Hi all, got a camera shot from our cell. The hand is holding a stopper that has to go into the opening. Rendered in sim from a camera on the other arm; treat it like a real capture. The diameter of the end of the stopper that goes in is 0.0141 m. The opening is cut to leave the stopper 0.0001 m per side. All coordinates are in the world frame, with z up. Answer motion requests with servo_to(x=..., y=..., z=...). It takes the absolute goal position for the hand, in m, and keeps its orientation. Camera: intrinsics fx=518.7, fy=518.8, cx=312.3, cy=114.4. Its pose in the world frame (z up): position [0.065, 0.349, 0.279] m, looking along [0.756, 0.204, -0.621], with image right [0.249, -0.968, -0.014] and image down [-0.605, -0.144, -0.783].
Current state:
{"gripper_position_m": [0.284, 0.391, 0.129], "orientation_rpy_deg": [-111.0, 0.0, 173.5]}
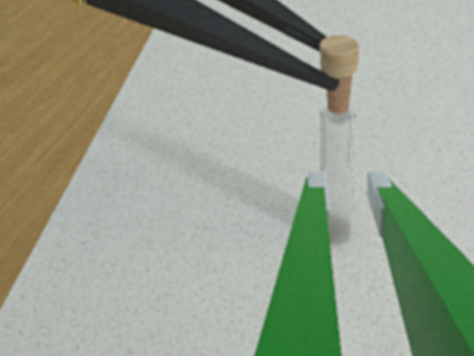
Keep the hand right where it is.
servo_to(x=0.284, y=0.391, z=0.129)
